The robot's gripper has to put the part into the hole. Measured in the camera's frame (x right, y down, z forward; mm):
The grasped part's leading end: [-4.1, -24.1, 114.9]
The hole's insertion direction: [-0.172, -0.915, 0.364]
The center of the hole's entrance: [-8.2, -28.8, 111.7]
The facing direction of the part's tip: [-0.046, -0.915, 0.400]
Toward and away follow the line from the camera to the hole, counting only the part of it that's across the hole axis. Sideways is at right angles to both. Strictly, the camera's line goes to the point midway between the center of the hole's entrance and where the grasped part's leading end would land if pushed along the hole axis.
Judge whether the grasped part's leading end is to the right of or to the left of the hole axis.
right
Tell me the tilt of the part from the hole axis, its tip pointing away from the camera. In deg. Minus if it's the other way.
2
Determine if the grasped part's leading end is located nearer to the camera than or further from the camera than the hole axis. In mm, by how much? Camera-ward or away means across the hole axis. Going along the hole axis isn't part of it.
further, 5 mm
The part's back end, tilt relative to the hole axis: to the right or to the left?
left
